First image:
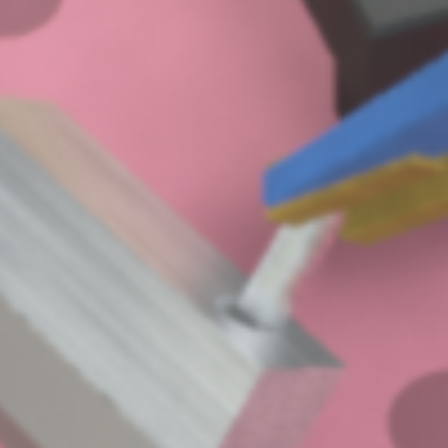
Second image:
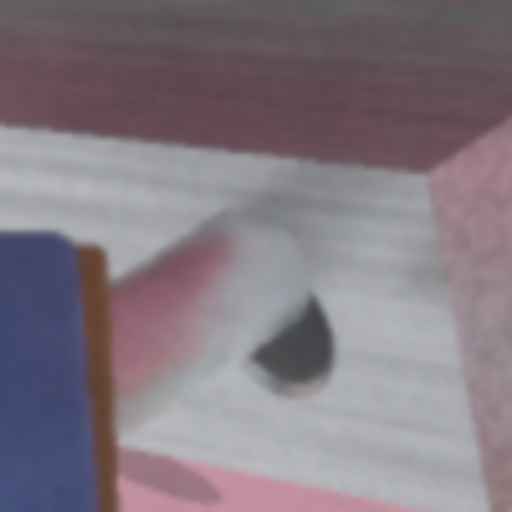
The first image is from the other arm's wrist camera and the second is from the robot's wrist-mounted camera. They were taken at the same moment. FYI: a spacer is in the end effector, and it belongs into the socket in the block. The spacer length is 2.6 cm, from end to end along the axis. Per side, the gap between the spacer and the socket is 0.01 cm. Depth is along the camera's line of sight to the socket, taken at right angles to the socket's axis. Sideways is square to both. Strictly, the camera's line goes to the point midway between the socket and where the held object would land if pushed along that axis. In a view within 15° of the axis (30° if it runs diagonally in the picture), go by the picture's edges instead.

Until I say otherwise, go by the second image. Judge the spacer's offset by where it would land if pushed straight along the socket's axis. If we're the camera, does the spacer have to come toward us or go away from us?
away from us
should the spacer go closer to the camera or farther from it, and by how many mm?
farther from the camera, 1.8 mm
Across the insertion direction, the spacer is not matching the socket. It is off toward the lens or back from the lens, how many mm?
Toward the lens, 1.8 mm.
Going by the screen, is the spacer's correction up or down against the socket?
The correction is down on the screen.
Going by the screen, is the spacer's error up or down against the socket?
The error is up on the screen.
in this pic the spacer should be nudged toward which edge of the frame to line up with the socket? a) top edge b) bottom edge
b
